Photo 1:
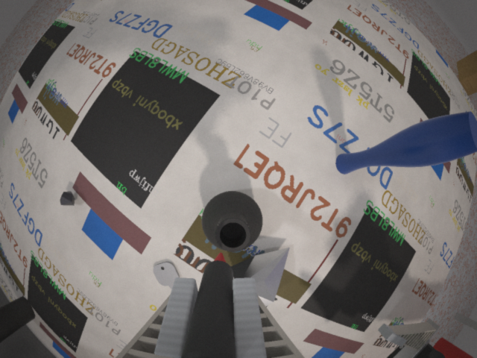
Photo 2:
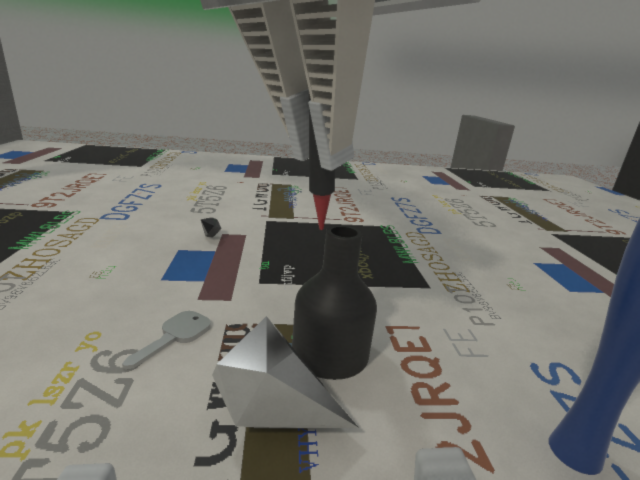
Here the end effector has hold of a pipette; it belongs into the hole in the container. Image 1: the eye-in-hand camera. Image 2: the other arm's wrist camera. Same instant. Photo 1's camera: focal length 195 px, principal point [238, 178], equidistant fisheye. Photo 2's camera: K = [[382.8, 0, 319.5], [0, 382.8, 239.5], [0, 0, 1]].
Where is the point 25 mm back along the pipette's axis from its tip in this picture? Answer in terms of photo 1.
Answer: [218, 276]

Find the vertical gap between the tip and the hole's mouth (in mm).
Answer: 1.3

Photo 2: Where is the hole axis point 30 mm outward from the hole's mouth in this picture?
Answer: [350, 177]

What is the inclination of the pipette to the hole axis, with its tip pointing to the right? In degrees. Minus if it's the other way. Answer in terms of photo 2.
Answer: 4

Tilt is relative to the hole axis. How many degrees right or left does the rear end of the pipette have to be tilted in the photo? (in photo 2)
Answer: 4° right.

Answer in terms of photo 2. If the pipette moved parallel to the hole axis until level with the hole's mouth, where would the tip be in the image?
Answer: [321, 231]

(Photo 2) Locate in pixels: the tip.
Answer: [321, 228]

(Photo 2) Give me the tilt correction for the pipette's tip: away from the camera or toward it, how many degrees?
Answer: Toward the camera, 3°

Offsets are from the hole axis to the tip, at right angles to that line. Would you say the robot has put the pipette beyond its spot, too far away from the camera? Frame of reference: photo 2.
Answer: No

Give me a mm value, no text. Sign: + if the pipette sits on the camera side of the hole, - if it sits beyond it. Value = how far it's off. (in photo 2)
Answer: 2.3

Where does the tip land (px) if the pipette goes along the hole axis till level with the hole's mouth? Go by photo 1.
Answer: [220, 253]

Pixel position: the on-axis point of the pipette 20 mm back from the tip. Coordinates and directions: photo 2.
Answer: [321, 193]

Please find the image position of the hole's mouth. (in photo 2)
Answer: [344, 231]

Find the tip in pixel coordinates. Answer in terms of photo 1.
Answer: [220, 254]

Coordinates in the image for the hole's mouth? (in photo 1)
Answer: [232, 235]
